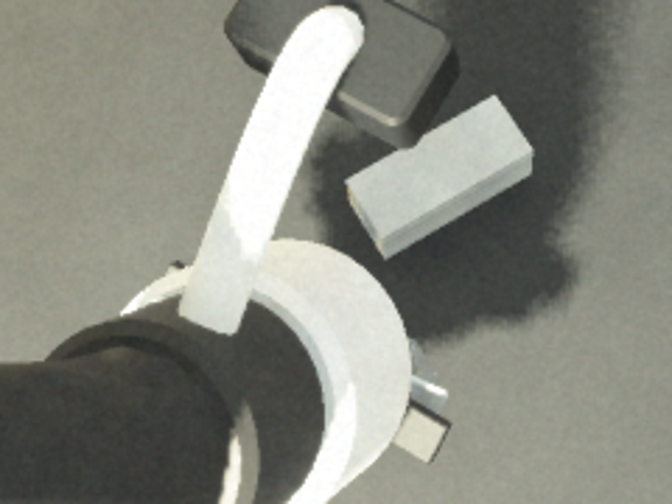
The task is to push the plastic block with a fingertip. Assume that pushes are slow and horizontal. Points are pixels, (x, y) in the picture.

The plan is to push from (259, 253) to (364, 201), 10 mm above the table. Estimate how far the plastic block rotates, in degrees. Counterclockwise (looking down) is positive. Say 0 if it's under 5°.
0
